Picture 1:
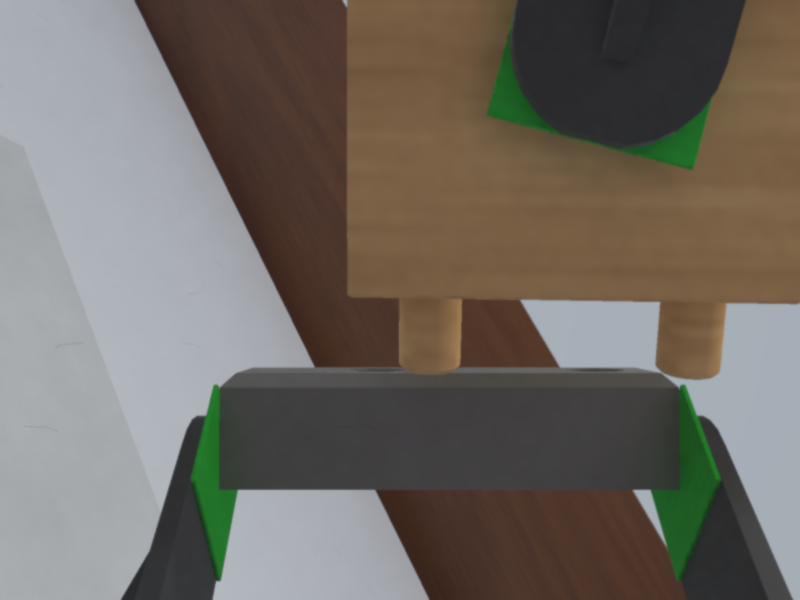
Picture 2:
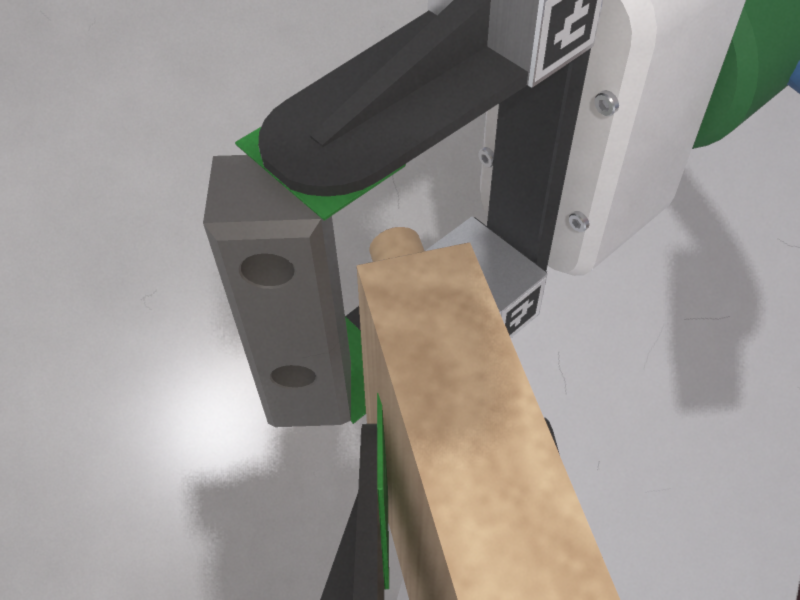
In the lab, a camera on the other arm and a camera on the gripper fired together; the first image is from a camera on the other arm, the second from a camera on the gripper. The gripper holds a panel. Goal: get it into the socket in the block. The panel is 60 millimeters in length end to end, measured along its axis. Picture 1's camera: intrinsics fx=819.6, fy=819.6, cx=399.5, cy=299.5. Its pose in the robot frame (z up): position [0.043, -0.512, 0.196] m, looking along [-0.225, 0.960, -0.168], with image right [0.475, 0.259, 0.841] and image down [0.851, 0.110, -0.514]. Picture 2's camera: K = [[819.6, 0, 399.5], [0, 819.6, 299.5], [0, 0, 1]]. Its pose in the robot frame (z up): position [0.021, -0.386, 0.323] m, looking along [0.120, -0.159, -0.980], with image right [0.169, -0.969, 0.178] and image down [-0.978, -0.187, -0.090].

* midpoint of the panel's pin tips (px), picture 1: (557, 369)
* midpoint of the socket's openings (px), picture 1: (485, 369)
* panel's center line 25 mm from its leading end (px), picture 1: (568, 169)
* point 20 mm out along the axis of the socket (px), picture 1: (484, 236)
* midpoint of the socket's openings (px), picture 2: (281, 329)
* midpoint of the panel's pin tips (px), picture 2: (394, 307)
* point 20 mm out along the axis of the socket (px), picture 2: (274, 434)
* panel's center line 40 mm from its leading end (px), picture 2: (468, 535)
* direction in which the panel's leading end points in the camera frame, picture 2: [-0.26, -0.77, 0.58]
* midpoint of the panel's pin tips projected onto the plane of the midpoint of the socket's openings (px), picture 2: (393, 301)
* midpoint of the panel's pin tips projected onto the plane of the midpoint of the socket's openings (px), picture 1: (557, 379)
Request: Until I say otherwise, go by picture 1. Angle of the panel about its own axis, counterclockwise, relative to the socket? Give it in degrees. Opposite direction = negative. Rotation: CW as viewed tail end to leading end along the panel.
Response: -1
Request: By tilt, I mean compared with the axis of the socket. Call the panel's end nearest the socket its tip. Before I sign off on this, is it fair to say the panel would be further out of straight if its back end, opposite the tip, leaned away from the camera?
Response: No
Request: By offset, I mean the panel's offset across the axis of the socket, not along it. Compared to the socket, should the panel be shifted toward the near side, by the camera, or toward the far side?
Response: Toward the far side, 18 mm.
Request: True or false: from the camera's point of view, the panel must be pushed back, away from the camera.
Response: True
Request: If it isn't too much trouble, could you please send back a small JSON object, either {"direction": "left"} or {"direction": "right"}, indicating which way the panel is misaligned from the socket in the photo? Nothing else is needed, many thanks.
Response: {"direction": "right"}
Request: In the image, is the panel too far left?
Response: No
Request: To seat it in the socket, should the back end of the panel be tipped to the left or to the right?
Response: left
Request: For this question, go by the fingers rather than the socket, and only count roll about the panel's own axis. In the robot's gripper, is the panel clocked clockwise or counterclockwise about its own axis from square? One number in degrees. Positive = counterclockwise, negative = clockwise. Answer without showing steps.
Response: -1
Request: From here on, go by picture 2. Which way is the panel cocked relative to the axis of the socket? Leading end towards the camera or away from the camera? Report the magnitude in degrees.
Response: away, 2°
